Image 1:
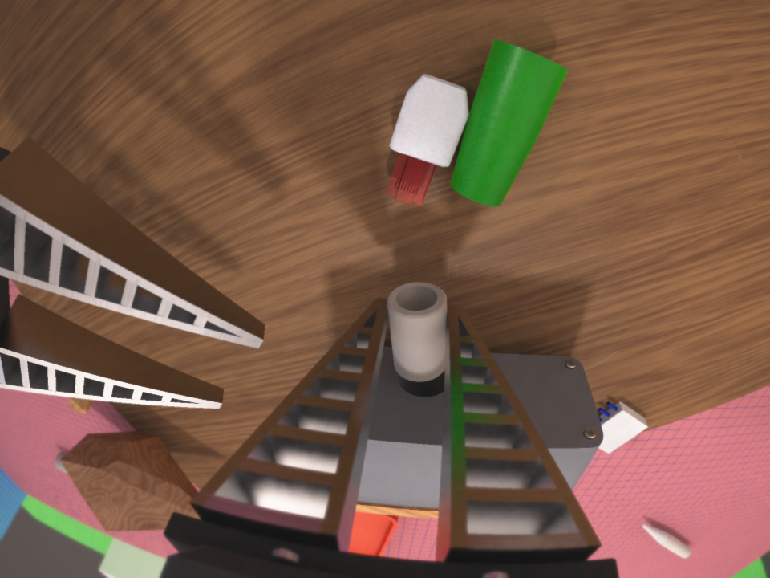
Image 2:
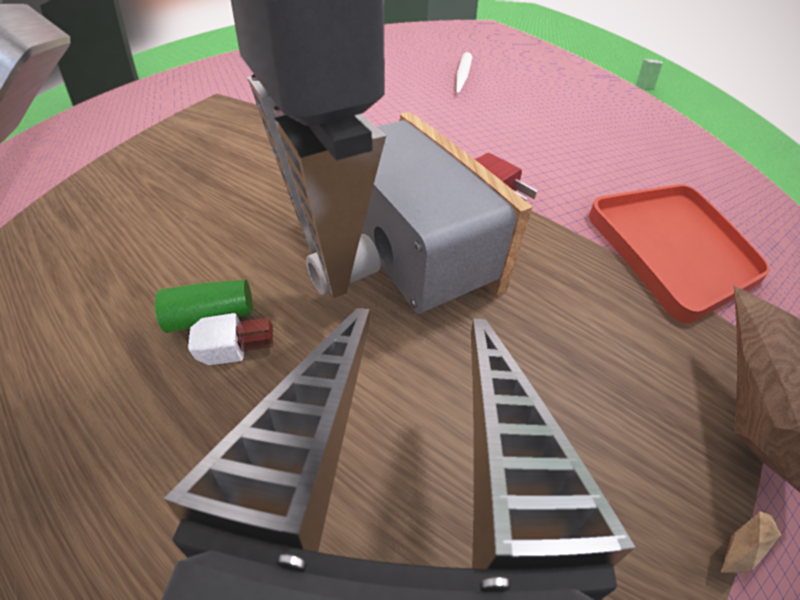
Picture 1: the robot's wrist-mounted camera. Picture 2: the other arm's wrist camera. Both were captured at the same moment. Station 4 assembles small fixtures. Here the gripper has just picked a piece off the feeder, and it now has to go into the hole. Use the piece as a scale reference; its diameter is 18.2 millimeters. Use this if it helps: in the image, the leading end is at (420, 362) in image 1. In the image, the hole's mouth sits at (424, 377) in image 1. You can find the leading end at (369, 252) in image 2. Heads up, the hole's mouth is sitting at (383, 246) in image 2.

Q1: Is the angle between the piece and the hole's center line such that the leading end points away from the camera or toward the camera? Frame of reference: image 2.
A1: Away
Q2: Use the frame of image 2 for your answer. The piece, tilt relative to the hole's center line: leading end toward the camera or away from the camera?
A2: Away
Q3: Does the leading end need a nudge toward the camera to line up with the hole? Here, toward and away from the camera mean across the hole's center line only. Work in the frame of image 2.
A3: No
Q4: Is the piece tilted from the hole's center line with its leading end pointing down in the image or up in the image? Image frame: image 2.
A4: Up
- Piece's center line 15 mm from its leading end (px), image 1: (418, 329)
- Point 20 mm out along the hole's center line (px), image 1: (427, 334)
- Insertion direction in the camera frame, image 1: [0.01, 0.83, 0.56]
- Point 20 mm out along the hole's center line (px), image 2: (343, 260)
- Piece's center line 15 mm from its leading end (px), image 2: (340, 265)
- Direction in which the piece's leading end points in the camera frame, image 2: [0.84, -0.40, 0.37]
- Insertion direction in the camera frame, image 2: [0.88, -0.36, 0.30]
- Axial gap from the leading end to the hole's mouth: 8 mm
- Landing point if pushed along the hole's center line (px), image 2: (385, 247)
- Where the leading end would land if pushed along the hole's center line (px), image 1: (419, 378)
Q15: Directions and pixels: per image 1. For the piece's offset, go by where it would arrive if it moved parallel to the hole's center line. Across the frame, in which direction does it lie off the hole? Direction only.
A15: left
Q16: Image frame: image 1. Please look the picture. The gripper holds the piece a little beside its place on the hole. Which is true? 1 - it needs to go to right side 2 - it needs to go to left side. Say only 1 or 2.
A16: 1
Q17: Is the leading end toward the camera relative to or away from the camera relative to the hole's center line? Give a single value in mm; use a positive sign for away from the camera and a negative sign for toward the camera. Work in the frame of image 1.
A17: -1
